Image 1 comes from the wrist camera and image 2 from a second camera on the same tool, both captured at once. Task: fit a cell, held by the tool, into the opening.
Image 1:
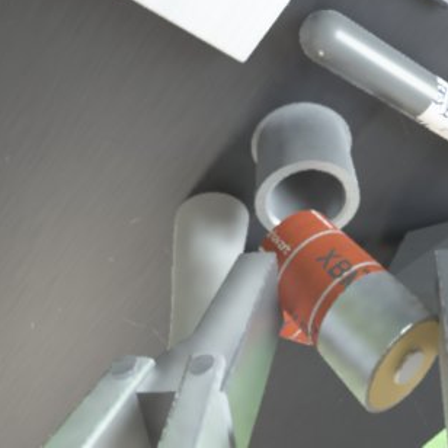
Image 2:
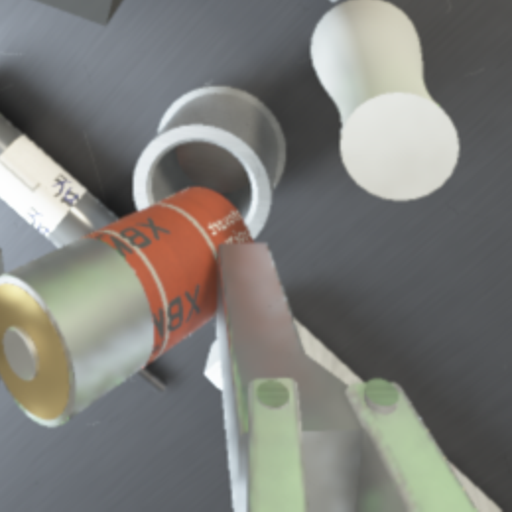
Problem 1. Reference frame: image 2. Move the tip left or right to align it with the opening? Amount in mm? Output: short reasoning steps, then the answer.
Tip at [209, 243], opening at [200, 192]
Gap along the axis ≈ 22.2 mm
Pushed straight in, it lands at [223, 204]
Its miss has a component of 25.9 px right
Scale that way ≈ 3.98 px/mm
Offset = 25.9 / 3.98 = 6.5 mm
Answer: Left, 6.5 mm
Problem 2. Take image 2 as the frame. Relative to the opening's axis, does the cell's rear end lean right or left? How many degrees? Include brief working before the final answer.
Tip at [209, 243]
50 mm back along its center line: [24, 351]
If it were straight, that would be at [157, 393]
The difference has a component of 143.2 px left
At about 6.26 px/mm, that's 143.2 / 6.26 = 22.9 mm
Its rear end leans asin(22.9 / 50) = 27° that way, so its tip points right
Answer: Left, 27 degrees
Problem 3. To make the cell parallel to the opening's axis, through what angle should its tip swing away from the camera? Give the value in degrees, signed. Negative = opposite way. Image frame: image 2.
12
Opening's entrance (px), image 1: [308, 202]
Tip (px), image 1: [293, 248]
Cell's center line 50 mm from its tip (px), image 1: [407, 364]
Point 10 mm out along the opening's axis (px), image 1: [310, 222]
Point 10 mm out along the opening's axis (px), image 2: [193, 207]
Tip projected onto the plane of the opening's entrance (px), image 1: [290, 199]
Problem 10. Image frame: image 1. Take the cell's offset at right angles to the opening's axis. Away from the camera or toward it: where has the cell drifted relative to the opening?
Toward it
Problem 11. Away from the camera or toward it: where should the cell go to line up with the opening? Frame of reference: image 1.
Away from it
